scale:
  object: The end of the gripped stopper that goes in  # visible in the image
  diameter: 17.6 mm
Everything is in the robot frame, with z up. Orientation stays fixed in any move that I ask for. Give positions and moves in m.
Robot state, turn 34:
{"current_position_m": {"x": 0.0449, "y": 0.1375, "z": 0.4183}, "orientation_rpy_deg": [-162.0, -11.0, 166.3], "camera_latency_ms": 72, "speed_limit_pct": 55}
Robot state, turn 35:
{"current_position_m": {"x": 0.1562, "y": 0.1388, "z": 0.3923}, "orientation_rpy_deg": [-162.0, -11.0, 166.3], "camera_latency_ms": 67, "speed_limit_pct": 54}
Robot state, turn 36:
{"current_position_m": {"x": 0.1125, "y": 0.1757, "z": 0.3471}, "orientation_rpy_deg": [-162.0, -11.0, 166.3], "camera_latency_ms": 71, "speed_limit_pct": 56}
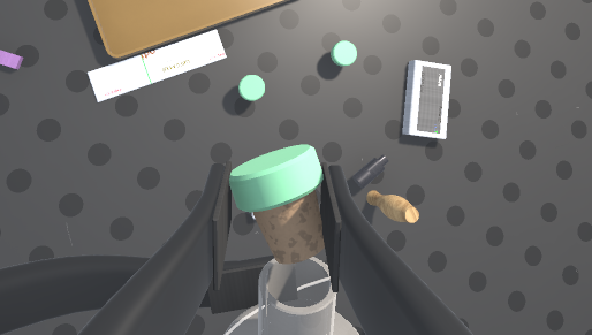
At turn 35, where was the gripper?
{"x": 0.1562, "y": 0.1388, "z": 0.3923}
